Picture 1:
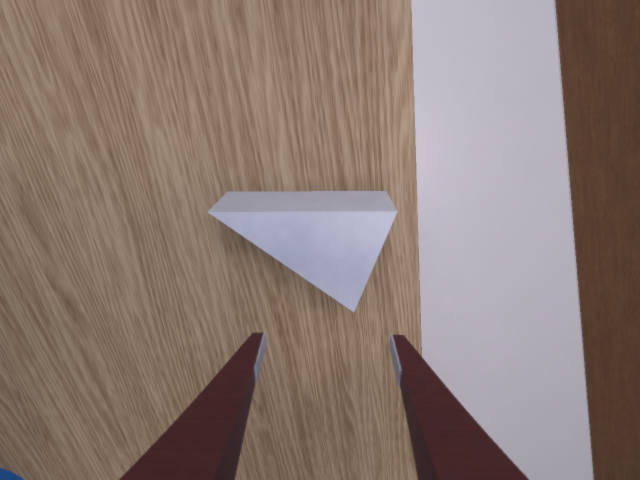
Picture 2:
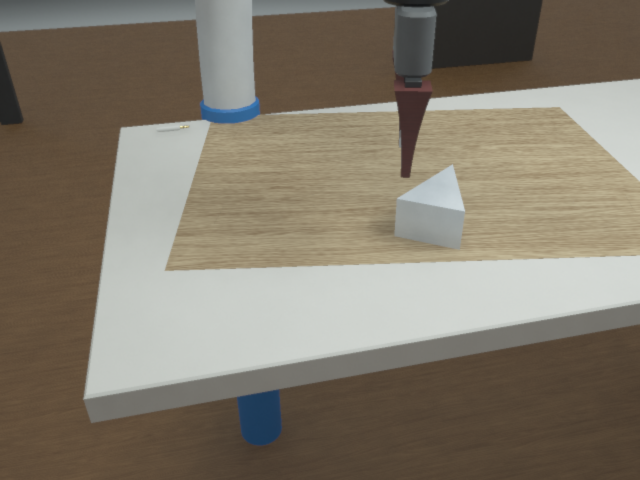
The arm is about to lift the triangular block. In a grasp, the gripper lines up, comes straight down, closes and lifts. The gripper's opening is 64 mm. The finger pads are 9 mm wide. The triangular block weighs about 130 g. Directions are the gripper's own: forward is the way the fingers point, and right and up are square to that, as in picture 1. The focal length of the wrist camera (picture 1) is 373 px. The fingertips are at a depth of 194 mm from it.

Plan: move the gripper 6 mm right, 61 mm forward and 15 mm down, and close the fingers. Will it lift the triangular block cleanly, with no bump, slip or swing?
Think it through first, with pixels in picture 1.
Open fingertips: (290, 302) and (383, 303)
Their height above the table: 17 mm
Way in: clear.
Between the pads: nothing. They close 5 mm to the side of it.
Answer: No.

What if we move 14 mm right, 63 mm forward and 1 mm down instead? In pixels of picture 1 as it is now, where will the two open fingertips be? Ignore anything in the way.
(301, 282) and (396, 284)
